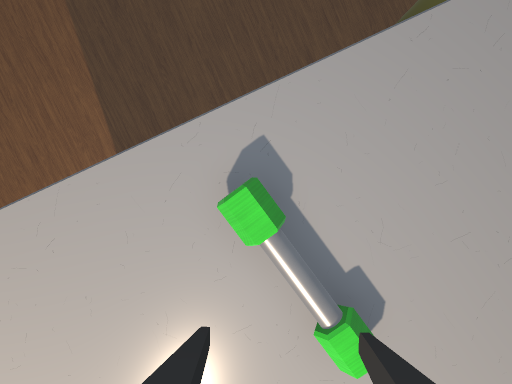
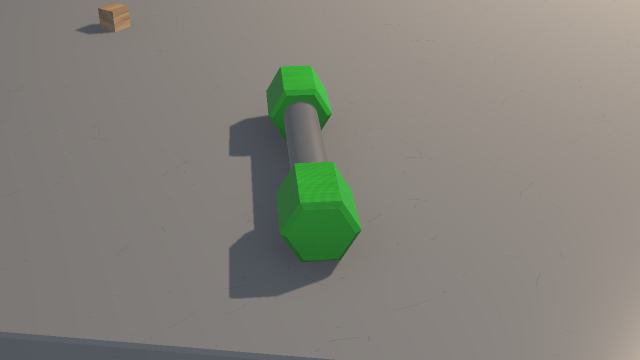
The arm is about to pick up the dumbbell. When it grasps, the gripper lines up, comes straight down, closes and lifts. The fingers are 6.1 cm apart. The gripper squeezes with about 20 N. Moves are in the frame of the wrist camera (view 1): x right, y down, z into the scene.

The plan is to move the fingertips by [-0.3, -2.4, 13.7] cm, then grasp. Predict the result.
It slips out of the fingers as they lift.

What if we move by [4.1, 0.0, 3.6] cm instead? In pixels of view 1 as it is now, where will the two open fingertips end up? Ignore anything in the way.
[297, 302] and [411, 306]

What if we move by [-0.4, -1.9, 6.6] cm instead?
[219, 254] and [315, 258]

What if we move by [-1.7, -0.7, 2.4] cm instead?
[184, 297] and [307, 302]

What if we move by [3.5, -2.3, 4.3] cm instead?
[284, 257] and [393, 261]

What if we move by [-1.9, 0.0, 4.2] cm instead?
[187, 298] and [297, 302]

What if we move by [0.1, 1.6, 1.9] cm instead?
[218, 348] and [346, 353]

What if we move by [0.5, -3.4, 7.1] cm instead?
[235, 230] and [328, 233]
